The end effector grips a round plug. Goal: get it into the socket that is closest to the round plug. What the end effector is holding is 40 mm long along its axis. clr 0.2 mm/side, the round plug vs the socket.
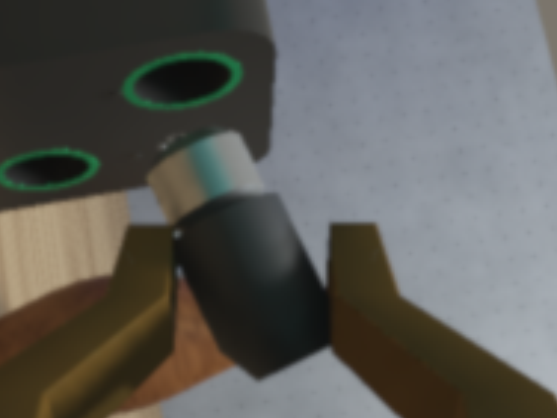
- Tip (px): [186, 144]
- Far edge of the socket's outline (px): [186, 102]
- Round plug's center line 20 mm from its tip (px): [239, 254]
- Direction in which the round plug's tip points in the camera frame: [-0.43, -0.90, 0.08]
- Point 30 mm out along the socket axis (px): [212, 251]
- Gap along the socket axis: 12.2 mm
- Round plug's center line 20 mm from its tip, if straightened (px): [207, 261]
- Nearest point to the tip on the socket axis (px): [194, 149]
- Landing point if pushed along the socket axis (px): [174, 76]
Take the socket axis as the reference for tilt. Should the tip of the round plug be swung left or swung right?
It should be swung right.
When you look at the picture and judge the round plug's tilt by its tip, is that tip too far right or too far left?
The tip is too far left.
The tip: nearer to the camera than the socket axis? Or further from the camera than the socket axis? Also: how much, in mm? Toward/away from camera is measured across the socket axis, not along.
2.7 mm nearer
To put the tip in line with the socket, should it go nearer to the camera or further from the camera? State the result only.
Further
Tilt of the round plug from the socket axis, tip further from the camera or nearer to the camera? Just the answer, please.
Nearer
